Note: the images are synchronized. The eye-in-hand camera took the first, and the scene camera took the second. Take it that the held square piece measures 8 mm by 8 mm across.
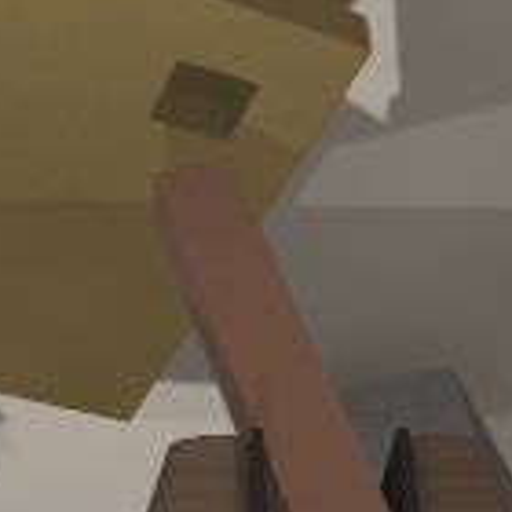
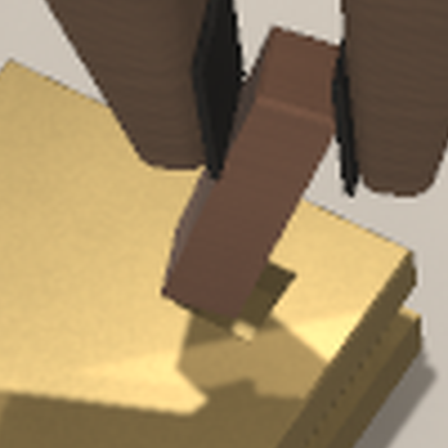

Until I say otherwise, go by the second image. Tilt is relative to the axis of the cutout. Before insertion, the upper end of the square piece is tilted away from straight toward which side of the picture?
Right
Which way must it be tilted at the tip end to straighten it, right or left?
right
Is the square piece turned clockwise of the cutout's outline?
No.
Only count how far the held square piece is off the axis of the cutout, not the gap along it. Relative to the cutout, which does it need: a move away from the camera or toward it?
away
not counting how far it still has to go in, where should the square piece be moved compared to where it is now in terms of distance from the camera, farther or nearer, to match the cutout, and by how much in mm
farther, 3 mm
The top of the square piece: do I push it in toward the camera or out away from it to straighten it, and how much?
Out away from the camera, 12.7 degrees
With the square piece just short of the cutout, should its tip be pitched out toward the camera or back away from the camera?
Out toward the camera
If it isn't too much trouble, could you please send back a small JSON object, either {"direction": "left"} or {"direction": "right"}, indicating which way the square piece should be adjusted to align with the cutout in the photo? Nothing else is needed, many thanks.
{"direction": "right"}
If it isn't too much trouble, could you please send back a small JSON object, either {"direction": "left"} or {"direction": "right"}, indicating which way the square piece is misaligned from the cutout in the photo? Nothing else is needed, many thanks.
{"direction": "left"}
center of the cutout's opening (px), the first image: (203, 103)
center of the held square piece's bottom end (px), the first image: (188, 187)
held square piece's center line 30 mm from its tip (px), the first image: (294, 434)
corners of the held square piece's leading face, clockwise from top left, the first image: (156, 173), (222, 157), (218, 199), (156, 215)
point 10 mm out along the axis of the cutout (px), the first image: (203, 168)
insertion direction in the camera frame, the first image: [-0.01, -0.76, 0.65]
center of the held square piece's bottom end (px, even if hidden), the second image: (205, 274)
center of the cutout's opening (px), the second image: (235, 289)
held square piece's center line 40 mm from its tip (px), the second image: (294, 98)
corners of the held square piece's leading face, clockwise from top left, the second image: (179, 233), (245, 253), (231, 314), (164, 295)
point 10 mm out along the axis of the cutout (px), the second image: (225, 233)
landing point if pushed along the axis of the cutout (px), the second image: (214, 320)
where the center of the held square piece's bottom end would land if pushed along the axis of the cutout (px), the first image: (189, 131)
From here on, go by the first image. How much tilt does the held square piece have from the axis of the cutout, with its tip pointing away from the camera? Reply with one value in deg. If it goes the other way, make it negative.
-6.5
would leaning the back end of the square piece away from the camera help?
no
